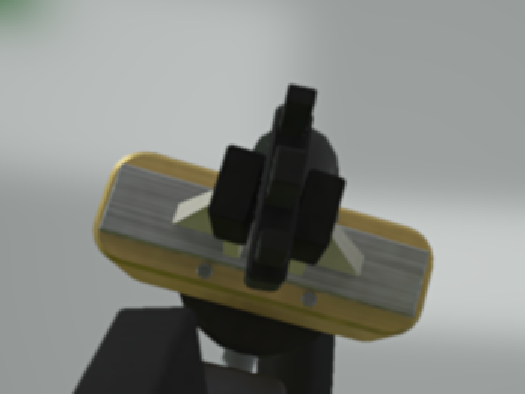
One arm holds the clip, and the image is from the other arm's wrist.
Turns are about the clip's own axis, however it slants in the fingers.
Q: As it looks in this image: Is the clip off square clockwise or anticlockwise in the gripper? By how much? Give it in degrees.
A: anticlockwise, 6°
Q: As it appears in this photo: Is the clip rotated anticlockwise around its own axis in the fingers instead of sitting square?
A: yes
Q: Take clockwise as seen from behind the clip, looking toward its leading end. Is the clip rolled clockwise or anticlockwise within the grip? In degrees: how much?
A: clockwise, 6°
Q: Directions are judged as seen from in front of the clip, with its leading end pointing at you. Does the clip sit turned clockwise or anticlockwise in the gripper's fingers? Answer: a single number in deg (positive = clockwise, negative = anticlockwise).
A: -6
